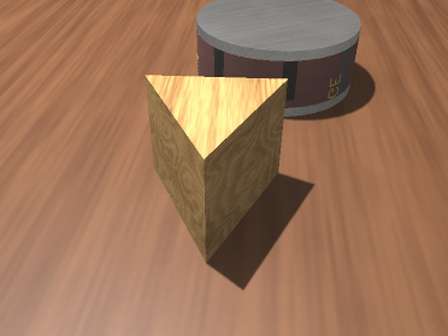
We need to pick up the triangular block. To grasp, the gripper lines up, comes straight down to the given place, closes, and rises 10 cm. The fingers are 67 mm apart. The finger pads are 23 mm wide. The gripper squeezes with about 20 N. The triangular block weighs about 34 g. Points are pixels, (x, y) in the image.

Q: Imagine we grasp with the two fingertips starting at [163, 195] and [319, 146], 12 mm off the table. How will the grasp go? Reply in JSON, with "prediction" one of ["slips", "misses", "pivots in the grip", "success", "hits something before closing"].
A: {"prediction": "success"}
